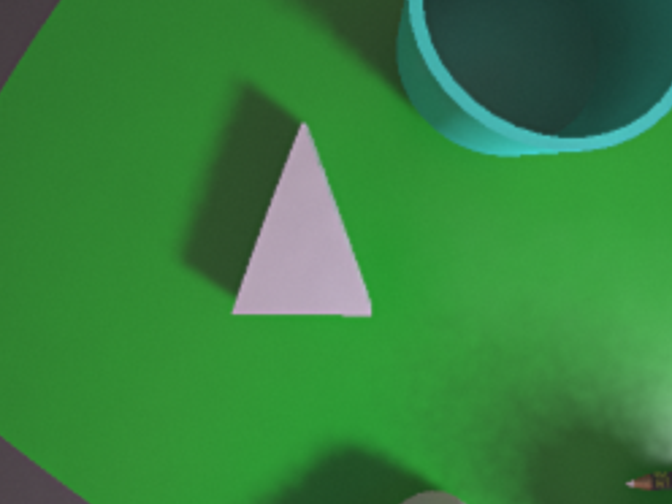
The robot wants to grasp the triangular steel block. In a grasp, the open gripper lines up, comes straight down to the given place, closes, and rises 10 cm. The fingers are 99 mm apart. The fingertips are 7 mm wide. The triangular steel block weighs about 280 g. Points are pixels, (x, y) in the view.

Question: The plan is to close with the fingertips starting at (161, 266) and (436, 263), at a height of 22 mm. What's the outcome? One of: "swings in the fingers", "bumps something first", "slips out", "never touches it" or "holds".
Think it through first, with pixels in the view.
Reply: Way in: clear.
Between the pads: nothing. They close 2 mm short of it.
Answer: never touches it
